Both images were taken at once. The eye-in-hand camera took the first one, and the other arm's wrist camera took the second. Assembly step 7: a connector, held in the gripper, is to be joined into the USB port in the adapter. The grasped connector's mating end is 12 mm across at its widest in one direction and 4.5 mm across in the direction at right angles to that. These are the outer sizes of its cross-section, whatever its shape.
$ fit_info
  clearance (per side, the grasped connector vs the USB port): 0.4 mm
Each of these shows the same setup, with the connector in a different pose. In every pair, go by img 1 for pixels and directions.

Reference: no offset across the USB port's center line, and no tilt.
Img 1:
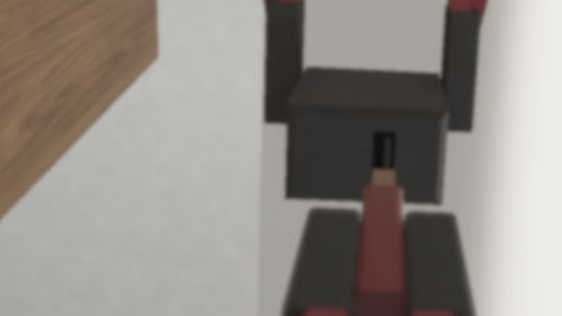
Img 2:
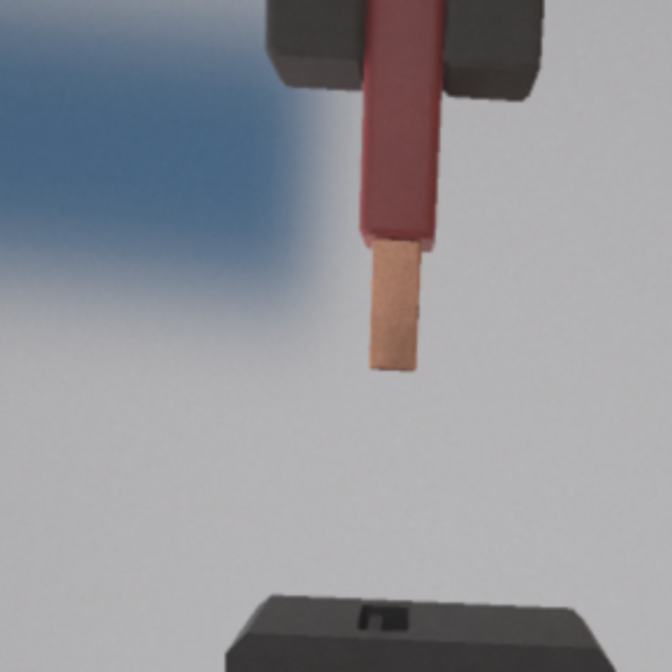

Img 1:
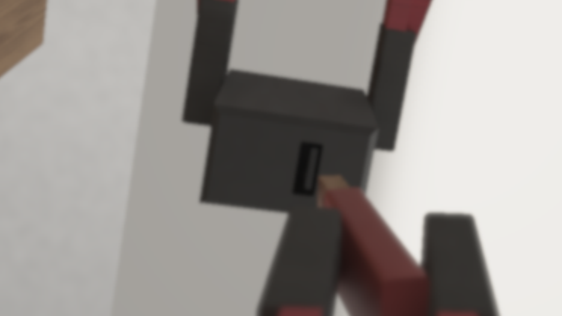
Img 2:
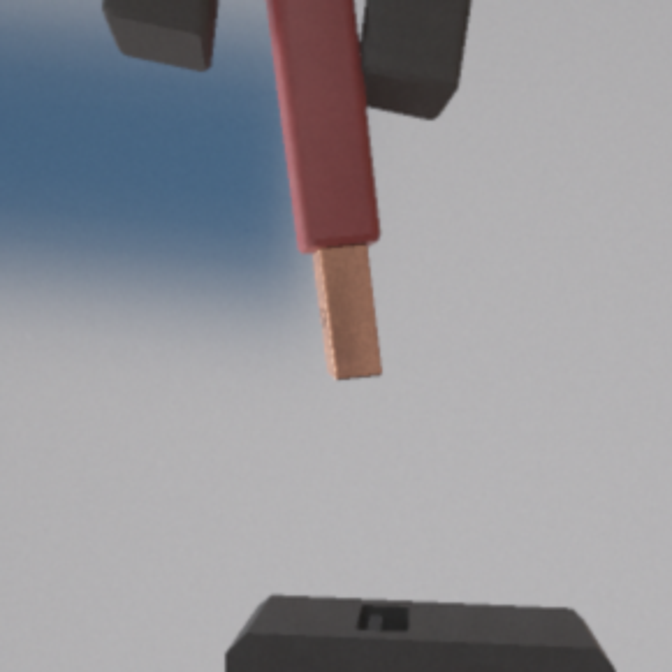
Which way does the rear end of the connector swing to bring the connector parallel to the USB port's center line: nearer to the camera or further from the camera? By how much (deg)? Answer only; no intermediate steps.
further, 1°
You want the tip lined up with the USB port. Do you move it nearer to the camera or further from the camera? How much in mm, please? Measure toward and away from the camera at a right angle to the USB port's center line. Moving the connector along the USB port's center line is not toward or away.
further, 0.3 mm
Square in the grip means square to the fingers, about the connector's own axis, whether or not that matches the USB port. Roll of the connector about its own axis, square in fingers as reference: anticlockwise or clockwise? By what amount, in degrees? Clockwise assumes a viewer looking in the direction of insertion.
0°
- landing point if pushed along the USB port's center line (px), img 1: [325, 166]

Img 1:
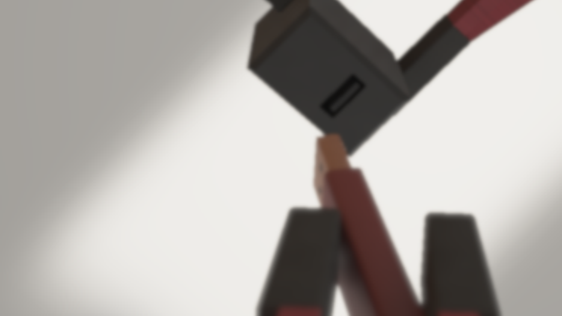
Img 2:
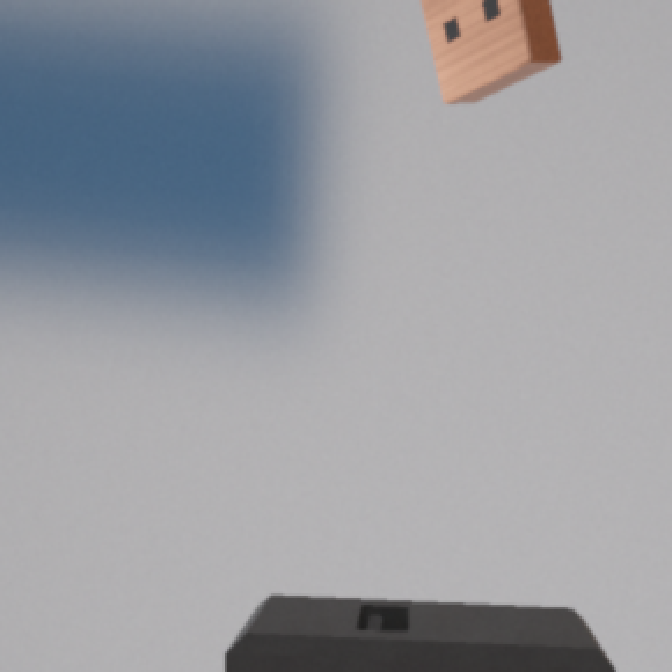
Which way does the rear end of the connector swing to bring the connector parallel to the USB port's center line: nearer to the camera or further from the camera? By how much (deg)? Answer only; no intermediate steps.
nearer, 13°
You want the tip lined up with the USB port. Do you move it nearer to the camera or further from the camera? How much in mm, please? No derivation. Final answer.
further, 7.4 mm
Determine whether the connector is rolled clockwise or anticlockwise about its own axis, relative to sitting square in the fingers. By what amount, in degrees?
clockwise, 3°
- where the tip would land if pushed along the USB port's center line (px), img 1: [318, 71]

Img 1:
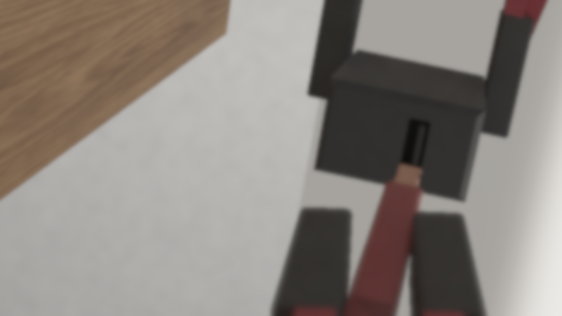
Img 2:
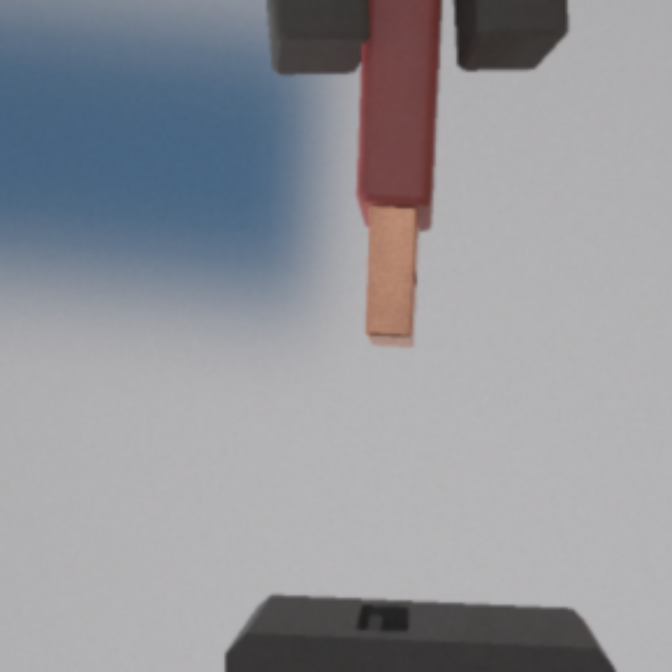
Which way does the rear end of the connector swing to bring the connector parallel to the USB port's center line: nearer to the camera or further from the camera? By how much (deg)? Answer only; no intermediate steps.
nearer, 4°
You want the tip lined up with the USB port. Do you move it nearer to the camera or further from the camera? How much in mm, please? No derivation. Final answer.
nearer, 1.7 mm
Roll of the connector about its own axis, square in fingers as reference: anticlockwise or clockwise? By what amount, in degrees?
clockwise, 8°
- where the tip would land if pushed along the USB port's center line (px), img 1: [415, 153]
